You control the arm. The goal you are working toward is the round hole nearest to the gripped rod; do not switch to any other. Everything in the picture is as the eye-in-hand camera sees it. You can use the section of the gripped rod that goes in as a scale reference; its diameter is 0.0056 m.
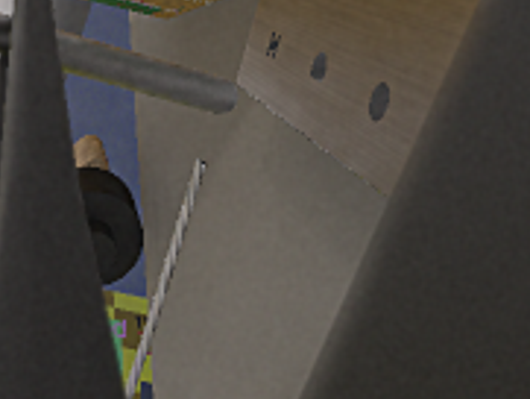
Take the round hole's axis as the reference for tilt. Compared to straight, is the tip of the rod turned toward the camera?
No

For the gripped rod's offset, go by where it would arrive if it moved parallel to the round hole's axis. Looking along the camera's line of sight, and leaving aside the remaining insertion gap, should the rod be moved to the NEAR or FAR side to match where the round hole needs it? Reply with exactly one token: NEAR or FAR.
FAR

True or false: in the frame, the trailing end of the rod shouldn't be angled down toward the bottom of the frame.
False

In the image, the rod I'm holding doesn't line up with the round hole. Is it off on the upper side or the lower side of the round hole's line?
lower
